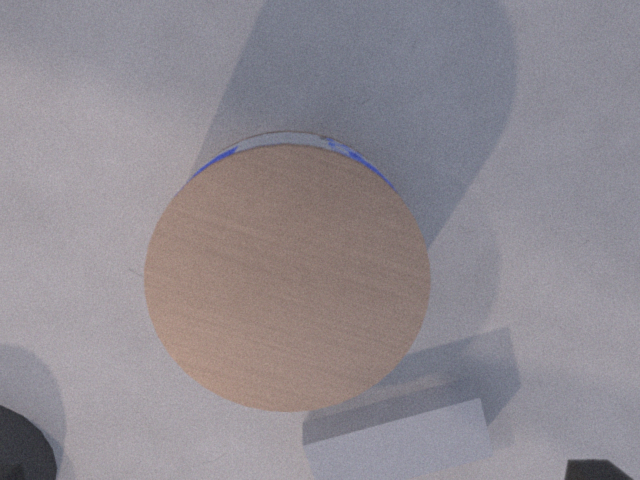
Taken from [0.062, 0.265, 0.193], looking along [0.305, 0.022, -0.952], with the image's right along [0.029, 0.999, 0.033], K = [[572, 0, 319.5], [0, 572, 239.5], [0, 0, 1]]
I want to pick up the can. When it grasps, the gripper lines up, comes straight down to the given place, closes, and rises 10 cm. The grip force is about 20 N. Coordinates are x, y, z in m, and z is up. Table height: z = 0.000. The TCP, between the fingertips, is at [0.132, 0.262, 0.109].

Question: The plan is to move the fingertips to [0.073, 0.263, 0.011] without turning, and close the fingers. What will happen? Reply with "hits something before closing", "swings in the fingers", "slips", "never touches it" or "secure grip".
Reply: never touches it

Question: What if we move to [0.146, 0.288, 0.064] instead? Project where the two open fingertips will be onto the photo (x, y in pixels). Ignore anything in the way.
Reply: [218, 395] and [582, 393]

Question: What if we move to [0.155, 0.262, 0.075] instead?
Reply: [108, 452] and [495, 450]
